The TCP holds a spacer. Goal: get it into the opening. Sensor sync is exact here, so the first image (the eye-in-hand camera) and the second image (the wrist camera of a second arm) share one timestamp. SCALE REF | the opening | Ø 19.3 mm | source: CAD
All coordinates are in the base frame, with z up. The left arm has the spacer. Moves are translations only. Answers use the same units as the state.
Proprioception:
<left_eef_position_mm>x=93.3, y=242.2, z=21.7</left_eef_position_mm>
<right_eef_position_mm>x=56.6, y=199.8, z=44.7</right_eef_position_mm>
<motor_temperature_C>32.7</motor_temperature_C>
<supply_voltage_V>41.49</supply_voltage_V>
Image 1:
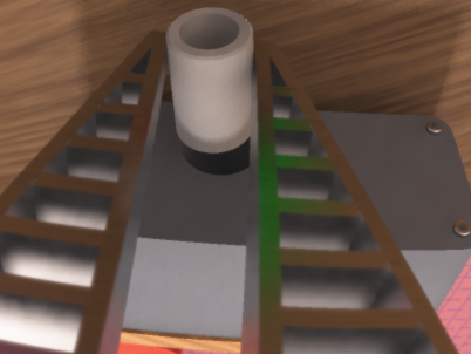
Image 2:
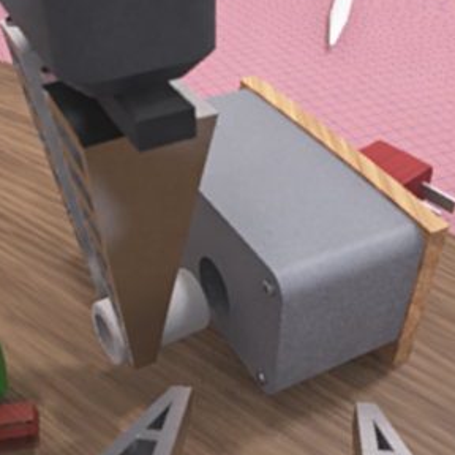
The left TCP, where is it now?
x=93.3, y=242.2, z=21.7
